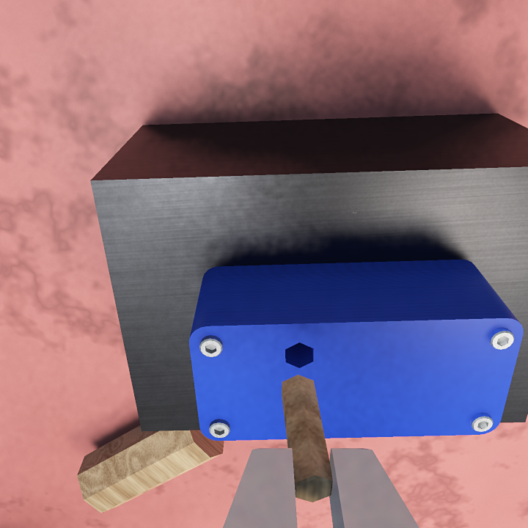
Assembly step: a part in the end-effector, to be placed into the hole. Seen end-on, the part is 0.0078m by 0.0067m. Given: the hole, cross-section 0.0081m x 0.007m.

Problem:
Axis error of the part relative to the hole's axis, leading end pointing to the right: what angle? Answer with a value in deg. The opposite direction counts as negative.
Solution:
-3

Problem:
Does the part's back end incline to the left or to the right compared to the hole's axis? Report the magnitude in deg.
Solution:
3° right

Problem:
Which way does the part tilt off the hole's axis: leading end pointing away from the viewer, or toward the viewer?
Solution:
toward

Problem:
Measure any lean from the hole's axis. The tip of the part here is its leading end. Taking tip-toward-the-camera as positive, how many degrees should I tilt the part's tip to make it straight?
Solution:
-5 degrees

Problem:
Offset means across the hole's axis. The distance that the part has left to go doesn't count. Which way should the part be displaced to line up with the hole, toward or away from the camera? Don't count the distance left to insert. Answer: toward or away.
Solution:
away

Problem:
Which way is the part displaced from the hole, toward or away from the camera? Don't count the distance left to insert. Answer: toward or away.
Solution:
toward

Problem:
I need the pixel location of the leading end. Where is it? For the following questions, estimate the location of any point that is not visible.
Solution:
x=297, y=386

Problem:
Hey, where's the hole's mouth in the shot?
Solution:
x=299, y=355

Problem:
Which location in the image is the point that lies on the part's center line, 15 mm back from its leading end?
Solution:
x=306, y=445

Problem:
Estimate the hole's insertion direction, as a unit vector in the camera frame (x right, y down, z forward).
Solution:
[0.00, -0.47, 0.88]

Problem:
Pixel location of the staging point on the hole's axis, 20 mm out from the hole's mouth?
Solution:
x=305, y=414

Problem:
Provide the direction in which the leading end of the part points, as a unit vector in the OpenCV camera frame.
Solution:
[-0.06, -0.54, 0.84]

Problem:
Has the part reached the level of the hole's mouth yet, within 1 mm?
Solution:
no

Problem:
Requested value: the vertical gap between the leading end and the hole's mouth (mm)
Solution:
18

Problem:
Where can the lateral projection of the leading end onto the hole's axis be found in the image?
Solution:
x=304, y=406

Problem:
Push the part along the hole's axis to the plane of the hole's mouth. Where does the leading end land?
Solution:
x=293, y=336
